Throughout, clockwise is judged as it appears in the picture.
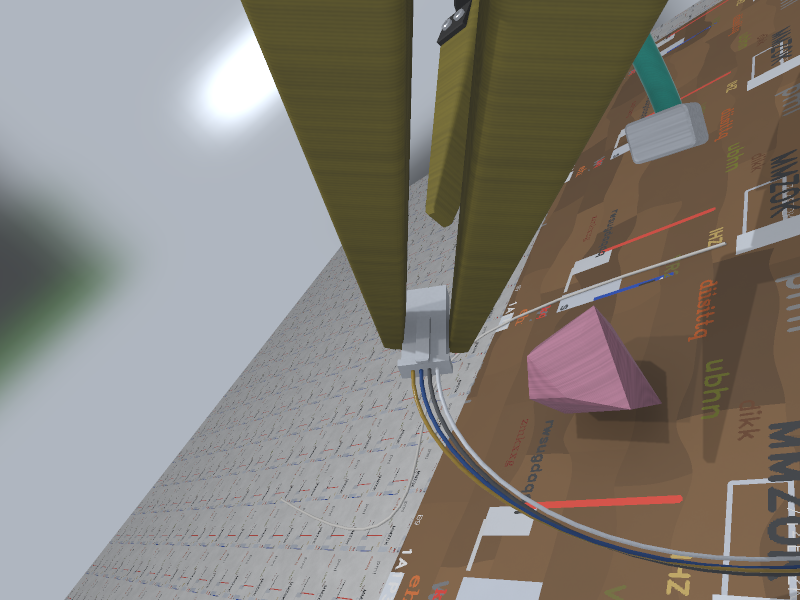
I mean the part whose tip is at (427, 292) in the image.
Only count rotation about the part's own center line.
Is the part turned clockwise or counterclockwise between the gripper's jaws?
Counterclockwise

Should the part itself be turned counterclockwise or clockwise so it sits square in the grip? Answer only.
Clockwise
